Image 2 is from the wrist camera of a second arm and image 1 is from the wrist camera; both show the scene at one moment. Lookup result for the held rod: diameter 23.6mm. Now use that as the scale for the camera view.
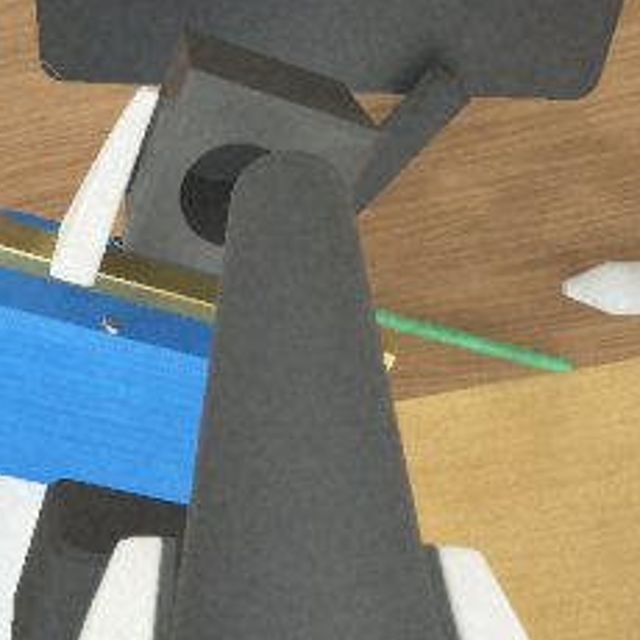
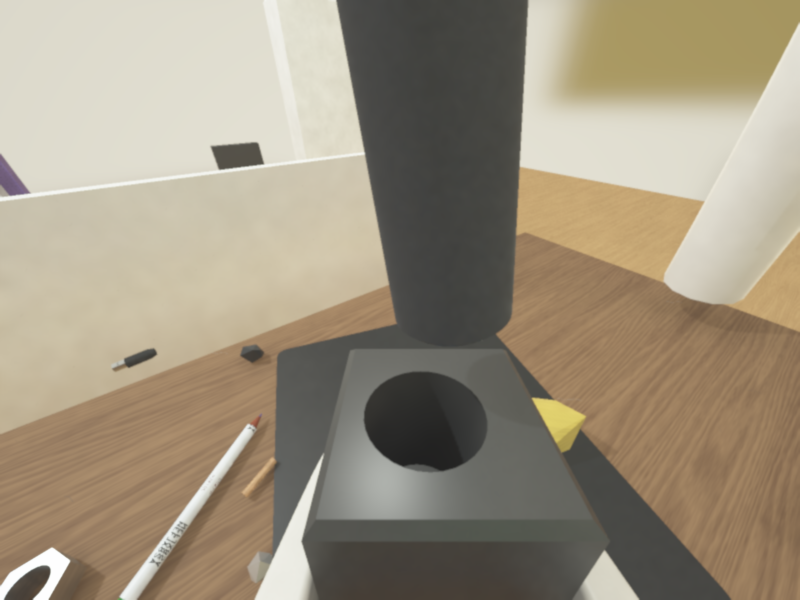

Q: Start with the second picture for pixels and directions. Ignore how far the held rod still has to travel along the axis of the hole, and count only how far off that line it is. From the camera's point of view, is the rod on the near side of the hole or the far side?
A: The far side.
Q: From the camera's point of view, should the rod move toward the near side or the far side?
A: Toward the near side.
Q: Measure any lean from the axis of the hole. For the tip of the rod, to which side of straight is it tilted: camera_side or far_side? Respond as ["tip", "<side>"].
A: ["tip", "far_side"]
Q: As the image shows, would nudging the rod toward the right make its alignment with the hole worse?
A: Yes
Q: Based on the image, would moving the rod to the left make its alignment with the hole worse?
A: No
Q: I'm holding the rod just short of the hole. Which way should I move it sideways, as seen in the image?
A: Left.
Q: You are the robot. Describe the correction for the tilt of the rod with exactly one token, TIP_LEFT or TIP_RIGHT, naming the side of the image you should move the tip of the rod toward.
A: TIP_LEFT
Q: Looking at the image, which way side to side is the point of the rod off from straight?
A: Right
